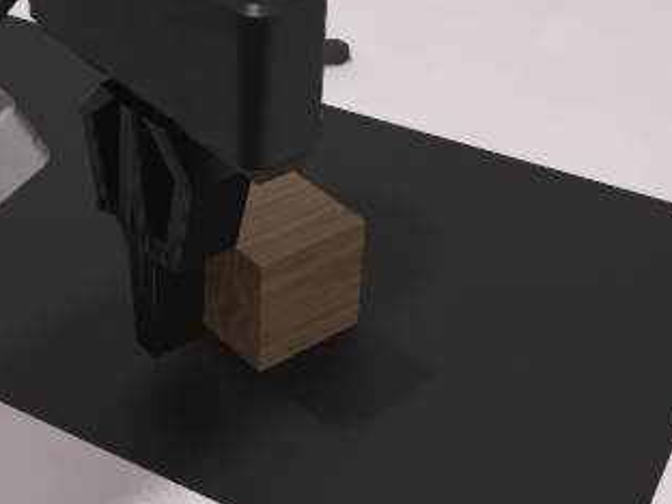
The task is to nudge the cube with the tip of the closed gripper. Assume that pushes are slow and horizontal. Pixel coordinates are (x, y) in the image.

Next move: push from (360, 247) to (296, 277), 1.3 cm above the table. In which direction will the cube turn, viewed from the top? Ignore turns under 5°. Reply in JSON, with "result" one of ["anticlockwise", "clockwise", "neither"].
{"result": "neither"}
